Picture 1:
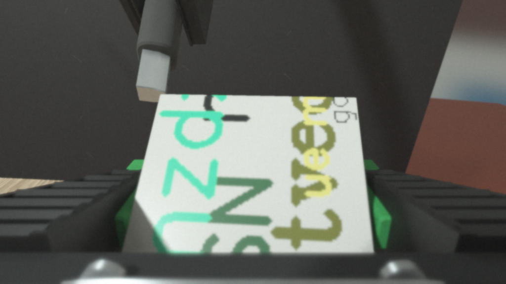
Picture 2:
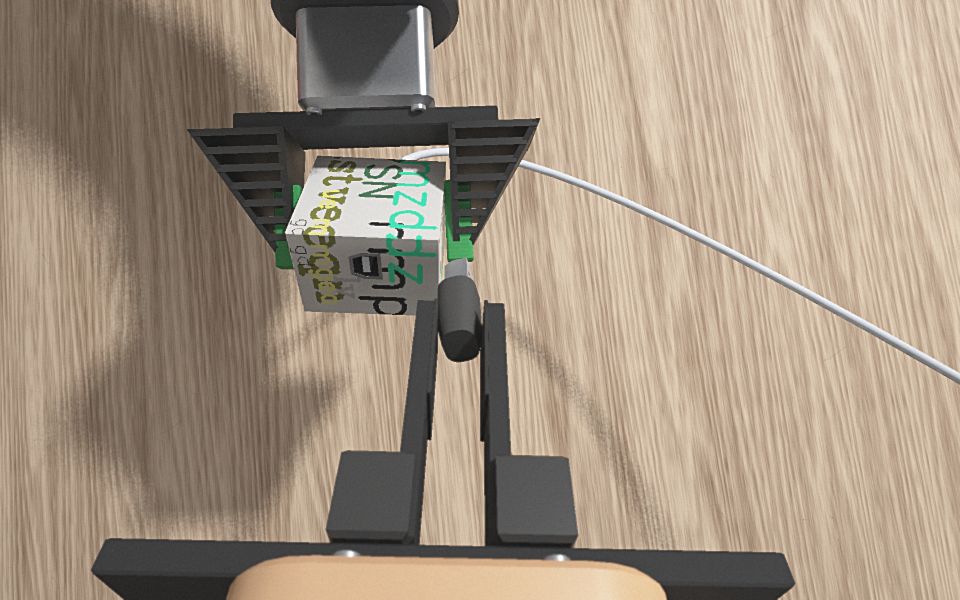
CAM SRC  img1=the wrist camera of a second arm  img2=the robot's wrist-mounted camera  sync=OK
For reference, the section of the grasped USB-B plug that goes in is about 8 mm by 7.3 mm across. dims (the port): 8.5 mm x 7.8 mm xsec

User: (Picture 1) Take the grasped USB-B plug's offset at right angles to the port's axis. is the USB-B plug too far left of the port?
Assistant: yes
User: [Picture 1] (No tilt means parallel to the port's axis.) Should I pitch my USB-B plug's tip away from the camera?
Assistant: No.
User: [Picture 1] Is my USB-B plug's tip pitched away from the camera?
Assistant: Yes.
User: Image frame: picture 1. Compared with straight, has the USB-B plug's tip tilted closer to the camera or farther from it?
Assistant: Farther from the camera.
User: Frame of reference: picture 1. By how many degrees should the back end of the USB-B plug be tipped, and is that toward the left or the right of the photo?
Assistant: 4°, toward the right.
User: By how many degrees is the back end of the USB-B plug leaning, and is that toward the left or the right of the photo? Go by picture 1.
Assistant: 4°, toward the left.
